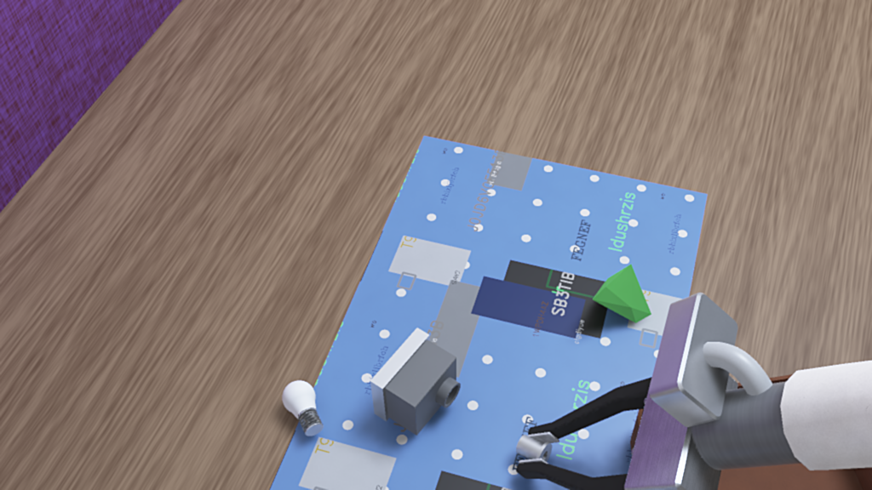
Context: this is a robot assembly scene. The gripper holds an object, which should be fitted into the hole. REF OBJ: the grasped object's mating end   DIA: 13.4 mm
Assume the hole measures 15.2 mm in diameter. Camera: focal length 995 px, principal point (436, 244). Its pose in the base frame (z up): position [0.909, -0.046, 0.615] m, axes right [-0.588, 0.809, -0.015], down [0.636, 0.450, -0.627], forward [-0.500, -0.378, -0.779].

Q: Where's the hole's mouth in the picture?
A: (452, 395)

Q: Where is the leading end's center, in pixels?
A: (521, 443)

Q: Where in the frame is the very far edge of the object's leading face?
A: (524, 445)

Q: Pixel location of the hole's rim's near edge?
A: (449, 393)

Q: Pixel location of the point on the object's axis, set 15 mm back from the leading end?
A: (540, 453)

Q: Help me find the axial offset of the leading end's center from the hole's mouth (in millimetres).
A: 56.1 mm

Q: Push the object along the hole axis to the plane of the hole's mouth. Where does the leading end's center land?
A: (452, 400)

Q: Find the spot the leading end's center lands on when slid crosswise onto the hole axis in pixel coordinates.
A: (521, 438)

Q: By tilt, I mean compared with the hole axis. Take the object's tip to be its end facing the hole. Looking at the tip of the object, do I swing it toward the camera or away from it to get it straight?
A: Toward

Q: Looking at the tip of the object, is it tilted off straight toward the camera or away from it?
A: Away

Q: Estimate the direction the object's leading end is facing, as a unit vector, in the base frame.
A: [0.01, -0.99, -0.16]

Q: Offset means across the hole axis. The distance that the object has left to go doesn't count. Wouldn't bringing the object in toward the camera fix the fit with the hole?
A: Yes

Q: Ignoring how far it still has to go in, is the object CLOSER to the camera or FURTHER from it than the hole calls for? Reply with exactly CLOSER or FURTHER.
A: FURTHER

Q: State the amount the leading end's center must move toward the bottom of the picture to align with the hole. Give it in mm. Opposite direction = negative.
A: -3.1

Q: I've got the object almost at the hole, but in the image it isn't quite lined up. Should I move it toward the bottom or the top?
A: top

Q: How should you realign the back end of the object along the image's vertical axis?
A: Tilt it down

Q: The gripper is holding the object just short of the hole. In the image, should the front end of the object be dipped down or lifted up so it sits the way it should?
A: up

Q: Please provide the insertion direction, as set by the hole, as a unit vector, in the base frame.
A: [0.00, -1.00, 0.00]

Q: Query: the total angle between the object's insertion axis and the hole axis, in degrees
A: 9°
